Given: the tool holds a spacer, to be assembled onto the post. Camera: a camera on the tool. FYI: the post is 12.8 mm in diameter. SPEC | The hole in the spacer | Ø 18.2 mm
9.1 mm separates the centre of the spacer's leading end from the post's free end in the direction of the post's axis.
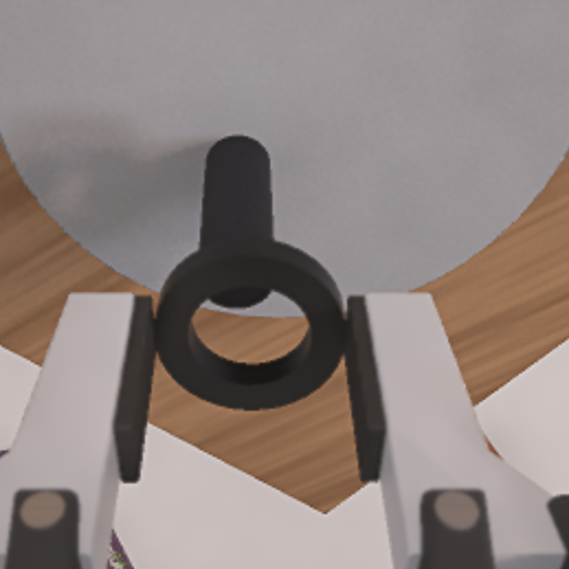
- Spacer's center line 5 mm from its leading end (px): (249, 336)
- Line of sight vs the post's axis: 38°
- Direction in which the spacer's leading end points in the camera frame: [0.03, -0.54, 0.84]
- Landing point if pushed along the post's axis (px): (250, 280)
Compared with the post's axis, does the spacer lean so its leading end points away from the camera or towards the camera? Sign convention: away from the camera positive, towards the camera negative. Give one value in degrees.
5
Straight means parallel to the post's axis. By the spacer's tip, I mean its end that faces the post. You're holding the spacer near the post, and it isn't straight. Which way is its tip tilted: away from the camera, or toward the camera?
away
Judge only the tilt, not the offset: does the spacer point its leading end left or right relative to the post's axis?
Right
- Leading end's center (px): (250, 316)
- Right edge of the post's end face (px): (275, 278)
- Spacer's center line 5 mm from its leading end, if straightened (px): (250, 338)
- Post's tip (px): (236, 278)
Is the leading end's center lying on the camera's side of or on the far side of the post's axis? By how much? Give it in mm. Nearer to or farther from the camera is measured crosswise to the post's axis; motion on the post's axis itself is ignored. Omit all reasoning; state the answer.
0 mm
